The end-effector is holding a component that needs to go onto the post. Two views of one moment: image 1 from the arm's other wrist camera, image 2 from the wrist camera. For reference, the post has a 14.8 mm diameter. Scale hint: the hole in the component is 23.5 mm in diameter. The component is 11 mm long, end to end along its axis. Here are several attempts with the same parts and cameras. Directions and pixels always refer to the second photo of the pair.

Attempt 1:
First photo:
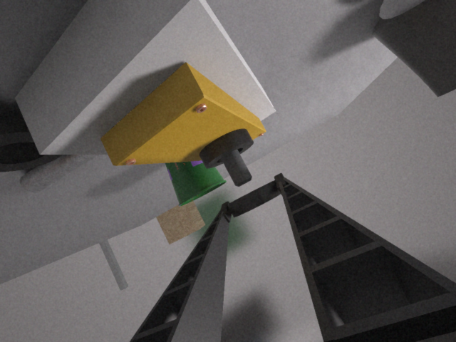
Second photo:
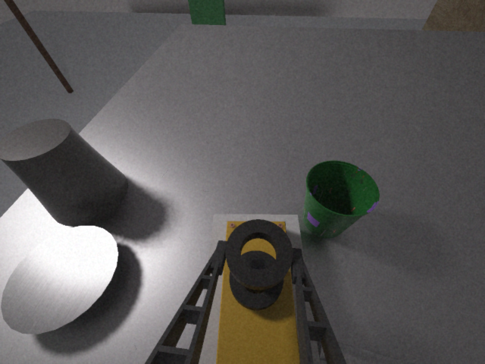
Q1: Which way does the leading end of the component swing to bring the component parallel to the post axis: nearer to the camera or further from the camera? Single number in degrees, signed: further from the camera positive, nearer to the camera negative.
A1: -3
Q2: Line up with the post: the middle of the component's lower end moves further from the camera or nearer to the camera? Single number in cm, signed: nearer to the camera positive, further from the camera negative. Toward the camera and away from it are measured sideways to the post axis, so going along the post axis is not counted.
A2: 0.51
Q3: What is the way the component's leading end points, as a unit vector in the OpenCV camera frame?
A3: [0.01, 0.58, 0.82]

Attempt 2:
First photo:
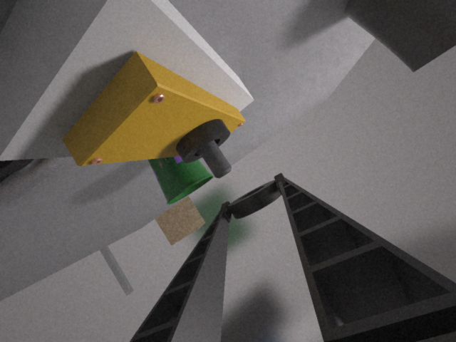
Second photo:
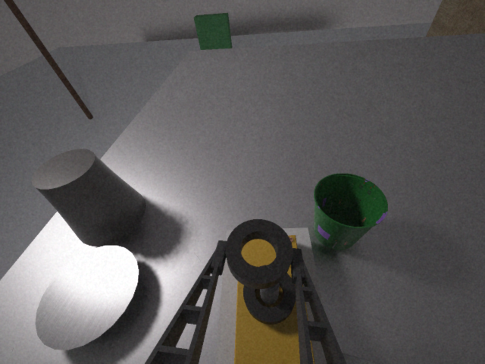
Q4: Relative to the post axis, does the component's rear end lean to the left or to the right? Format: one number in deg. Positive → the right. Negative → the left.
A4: 4
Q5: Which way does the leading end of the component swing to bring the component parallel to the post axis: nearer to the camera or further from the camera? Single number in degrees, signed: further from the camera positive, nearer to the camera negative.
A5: -1
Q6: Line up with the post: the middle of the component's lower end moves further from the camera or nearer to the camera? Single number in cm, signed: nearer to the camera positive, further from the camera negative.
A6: 0.97
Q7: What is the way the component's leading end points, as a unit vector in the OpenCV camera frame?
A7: [0.01, 0.66, 0.76]

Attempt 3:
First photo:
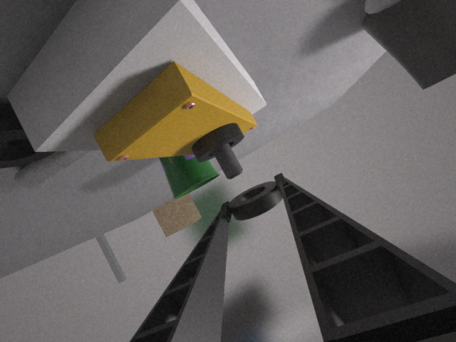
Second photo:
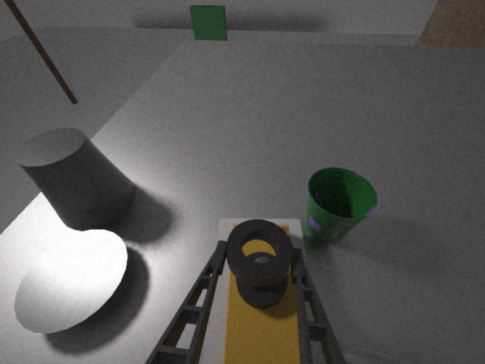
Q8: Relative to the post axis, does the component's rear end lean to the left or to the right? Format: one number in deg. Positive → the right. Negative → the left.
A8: 4
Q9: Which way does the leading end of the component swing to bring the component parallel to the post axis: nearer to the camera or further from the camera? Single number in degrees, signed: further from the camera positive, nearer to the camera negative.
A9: 8
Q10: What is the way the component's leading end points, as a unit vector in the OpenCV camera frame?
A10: [-0.08, 0.74, 0.67]
